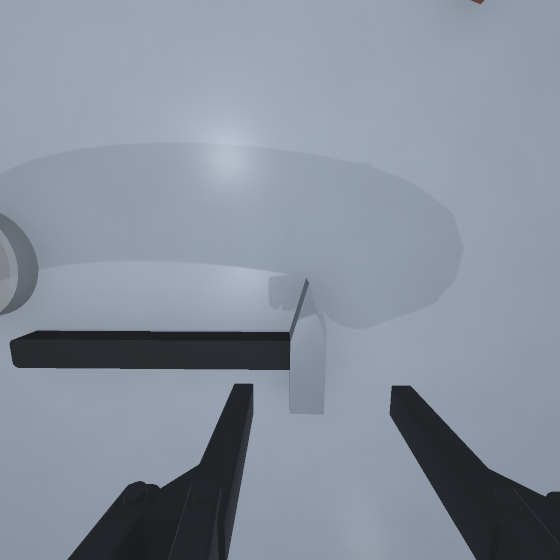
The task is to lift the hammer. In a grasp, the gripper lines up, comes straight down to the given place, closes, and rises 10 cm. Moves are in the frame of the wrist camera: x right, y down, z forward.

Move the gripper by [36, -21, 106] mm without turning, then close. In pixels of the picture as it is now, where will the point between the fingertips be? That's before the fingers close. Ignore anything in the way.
[346, 313]

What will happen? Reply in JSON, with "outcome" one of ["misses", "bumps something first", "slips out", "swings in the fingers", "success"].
{"outcome": "bumps something first"}
